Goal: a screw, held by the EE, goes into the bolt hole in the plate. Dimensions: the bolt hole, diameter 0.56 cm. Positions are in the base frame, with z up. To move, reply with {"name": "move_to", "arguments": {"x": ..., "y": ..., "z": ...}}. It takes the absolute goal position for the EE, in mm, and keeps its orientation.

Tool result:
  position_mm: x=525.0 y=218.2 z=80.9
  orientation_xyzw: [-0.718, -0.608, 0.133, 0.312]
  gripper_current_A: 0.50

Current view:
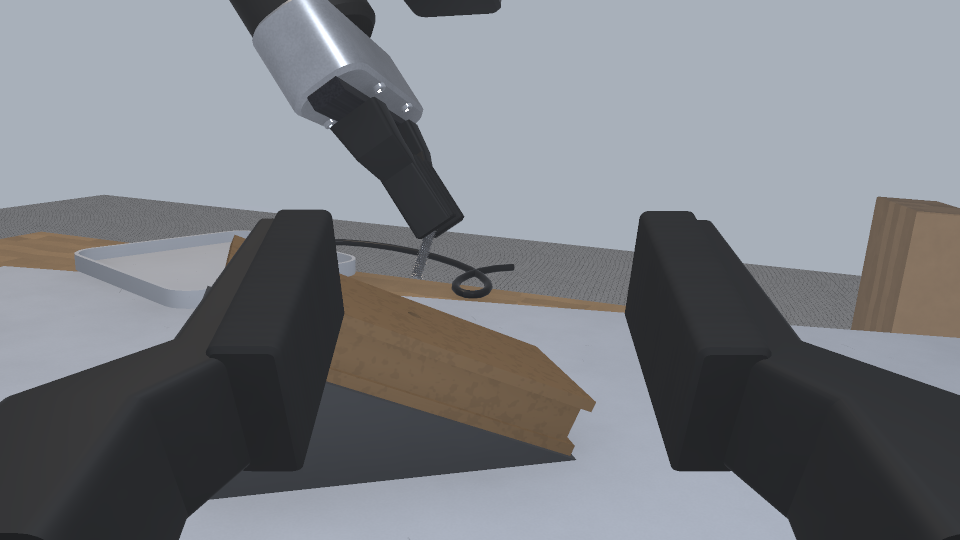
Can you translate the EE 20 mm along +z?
{"name": "move_to", "arguments": {"x": 525.0, "y": 218.2, "z": 100.9}}
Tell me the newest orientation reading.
[-0.718, -0.608, 0.133, 0.312]
